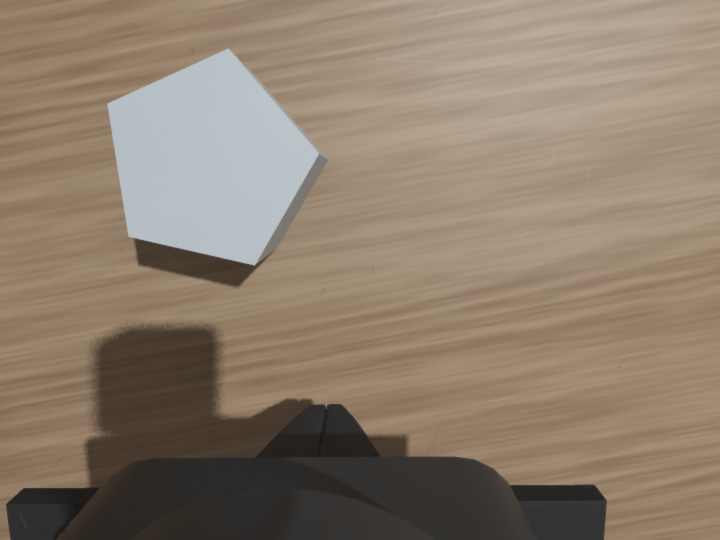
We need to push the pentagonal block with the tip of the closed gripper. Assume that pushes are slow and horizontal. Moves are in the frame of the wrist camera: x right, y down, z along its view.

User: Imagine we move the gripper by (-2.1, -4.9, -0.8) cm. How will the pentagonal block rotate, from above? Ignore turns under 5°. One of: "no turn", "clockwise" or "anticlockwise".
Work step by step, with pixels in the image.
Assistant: The push goes from (326, 414) to (247, 239).
In the image, it goes mostly up.
The center of mass is at (226, 165). Projected to the push's height, it's at (212, 164).
The push's line passes through the center of mass.
Pushing up, through the center of mass, slides it with almost no turn.
Answer: no turn

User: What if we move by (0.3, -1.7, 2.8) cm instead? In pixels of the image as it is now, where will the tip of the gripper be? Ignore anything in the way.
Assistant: (339, 341)

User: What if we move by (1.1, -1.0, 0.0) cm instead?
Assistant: (365, 378)
